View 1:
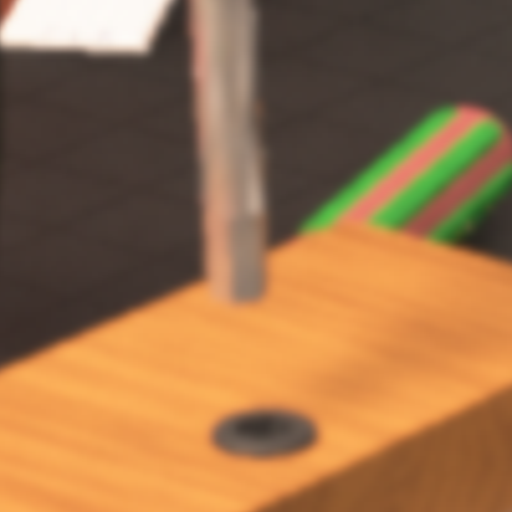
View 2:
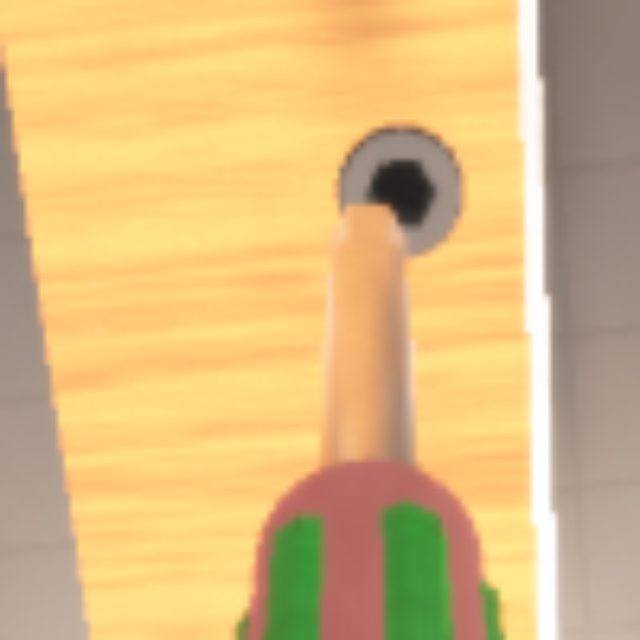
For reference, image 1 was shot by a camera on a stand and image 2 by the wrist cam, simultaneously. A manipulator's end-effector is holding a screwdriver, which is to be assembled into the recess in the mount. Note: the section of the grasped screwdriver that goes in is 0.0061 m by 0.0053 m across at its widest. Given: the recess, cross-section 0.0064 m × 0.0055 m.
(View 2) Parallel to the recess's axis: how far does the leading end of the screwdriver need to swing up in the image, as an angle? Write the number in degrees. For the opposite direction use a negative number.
-2
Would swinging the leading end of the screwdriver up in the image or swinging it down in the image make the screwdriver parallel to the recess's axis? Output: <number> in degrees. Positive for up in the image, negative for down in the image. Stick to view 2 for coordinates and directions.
-2
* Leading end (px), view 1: (239, 296)
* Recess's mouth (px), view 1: (264, 426)
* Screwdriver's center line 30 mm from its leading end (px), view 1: (223, 18)
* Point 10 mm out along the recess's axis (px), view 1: (262, 335)
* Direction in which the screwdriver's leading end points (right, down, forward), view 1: [-0.04, 0.90, 0.43]
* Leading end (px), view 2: (367, 236)
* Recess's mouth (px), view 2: (400, 195)
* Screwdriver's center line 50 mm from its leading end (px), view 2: (368, 468)
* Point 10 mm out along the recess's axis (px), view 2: (402, 222)
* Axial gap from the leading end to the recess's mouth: 13.5 mm
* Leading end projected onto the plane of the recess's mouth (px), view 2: (367, 197)
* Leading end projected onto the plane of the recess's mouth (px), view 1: (242, 420)
